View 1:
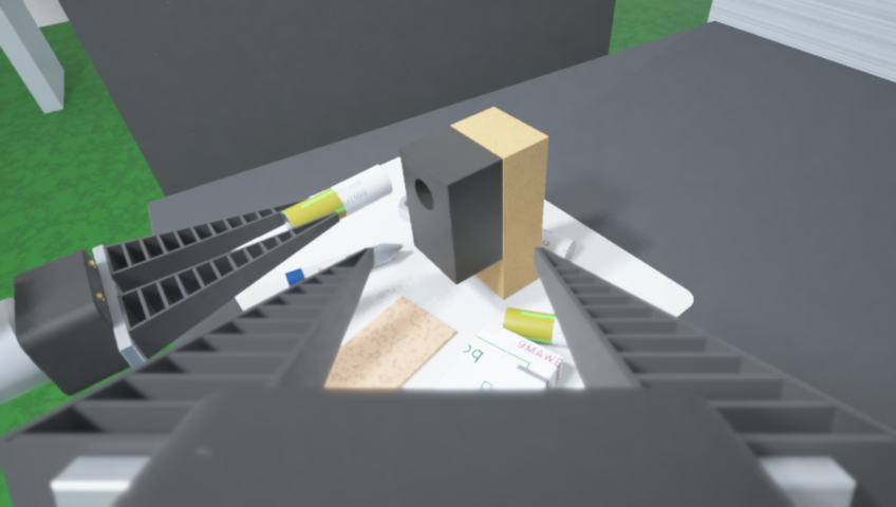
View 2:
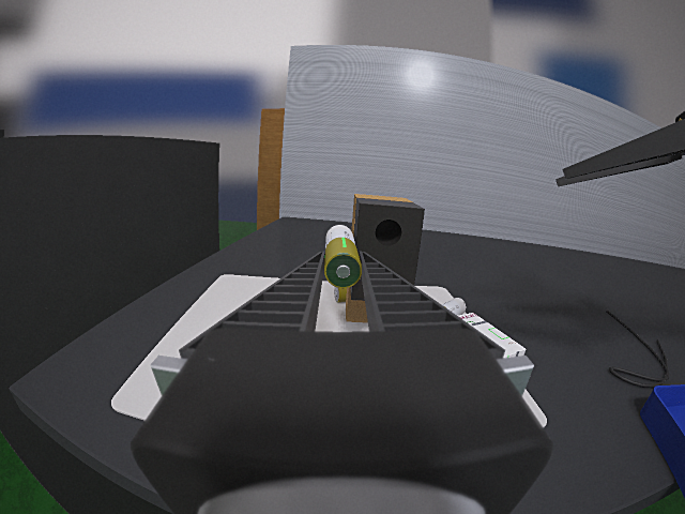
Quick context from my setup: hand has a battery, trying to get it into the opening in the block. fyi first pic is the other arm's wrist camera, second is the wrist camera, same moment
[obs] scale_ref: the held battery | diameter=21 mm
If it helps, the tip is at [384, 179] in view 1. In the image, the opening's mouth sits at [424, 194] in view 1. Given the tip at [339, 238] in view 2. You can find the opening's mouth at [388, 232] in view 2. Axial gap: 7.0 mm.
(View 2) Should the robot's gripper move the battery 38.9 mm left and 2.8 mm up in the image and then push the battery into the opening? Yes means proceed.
No. That move goes the wrong way. Move the battery 38.9 mm right and 2.8 mm up in the image. Then guide it straight in.
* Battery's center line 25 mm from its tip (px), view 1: [352, 195]
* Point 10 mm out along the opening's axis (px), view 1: [410, 201]
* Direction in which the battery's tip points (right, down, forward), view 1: [0.78, -0.48, 0.40]
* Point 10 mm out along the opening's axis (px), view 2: [390, 235]
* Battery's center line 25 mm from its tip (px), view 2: [340, 247]
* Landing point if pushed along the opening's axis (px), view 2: [339, 236]
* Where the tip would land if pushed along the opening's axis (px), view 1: [393, 175]
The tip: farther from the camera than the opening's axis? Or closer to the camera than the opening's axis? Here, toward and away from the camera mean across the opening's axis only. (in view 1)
Farther
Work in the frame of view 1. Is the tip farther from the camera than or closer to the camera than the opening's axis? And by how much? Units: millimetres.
33.8 mm farther
